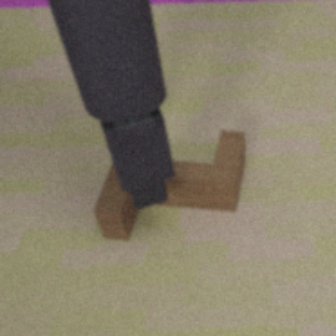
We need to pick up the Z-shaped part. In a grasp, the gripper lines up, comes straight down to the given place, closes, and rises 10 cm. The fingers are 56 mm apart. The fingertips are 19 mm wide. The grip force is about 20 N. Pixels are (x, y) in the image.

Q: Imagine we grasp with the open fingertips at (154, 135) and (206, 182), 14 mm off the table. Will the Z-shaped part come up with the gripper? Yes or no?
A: No
